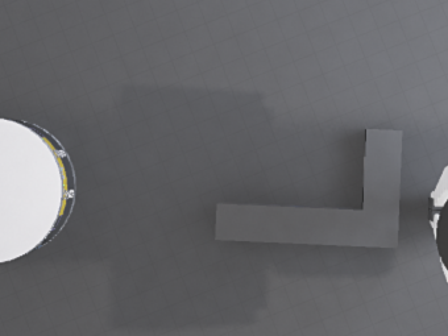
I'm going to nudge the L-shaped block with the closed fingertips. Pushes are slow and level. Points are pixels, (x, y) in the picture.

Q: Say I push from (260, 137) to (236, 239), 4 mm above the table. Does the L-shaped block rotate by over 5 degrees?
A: Yes
